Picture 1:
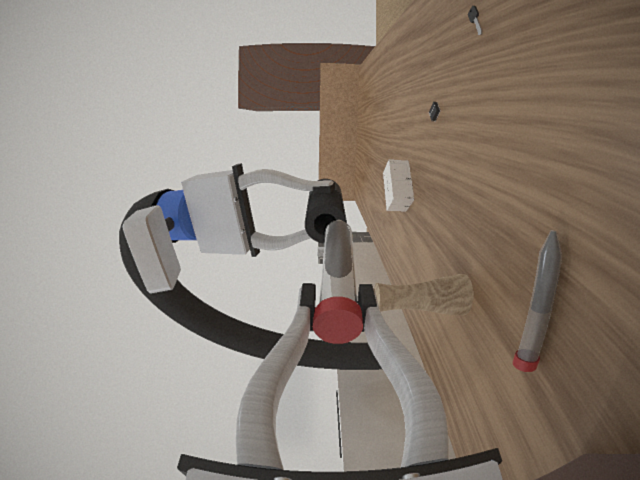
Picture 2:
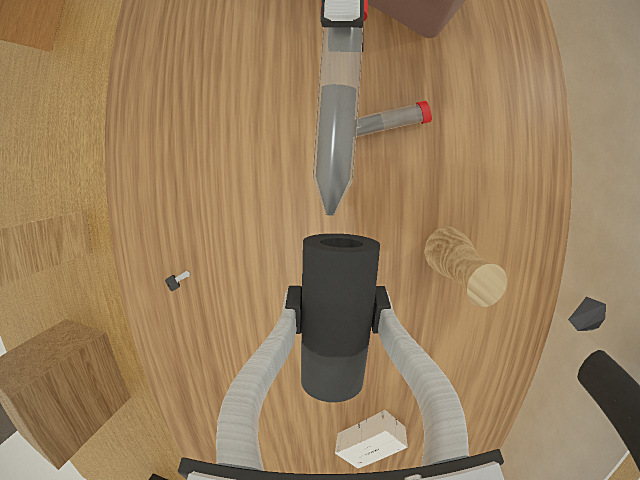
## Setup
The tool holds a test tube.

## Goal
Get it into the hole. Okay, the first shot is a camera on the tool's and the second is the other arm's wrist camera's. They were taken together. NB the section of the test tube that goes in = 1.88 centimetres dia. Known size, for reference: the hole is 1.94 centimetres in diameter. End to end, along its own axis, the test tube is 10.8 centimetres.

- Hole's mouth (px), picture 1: [325, 224]
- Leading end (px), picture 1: [338, 222]
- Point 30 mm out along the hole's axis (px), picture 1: [325, 241]
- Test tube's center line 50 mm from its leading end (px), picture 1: [338, 257]
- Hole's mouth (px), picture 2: [341, 241]
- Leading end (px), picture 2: [329, 214]
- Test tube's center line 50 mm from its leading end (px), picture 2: [337, 108]
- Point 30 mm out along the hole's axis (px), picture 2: [345, 173]
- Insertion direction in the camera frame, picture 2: [-0.04, 0.97, 0.23]
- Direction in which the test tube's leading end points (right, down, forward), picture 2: [-0.07, 0.96, 0.28]
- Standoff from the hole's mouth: 10 mm
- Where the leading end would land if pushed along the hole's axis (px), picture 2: [328, 235]
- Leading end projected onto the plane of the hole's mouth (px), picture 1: [338, 217]
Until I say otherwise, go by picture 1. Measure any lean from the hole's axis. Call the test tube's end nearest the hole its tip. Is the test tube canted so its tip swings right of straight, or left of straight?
Right
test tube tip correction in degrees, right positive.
-3
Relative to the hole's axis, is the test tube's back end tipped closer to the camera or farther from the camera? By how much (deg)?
Farther, 2 degrees
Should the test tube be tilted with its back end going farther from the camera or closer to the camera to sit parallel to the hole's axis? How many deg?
Closer, 2 degrees
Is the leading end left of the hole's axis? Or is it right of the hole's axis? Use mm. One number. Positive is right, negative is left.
+10
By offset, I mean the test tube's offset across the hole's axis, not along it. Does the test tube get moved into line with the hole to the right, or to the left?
left
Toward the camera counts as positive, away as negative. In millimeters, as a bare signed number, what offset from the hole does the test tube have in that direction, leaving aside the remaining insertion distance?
6
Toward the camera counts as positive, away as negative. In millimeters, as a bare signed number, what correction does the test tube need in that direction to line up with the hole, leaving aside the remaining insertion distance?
-6
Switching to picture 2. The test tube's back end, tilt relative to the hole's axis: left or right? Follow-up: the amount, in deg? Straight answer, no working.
Right, 2 degrees
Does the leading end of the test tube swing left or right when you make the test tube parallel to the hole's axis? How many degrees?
Right, 2 degrees
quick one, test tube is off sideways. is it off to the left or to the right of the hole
to the left
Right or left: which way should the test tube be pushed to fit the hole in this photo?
It should be pushed to the right.
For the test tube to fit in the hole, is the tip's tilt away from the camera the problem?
Yes
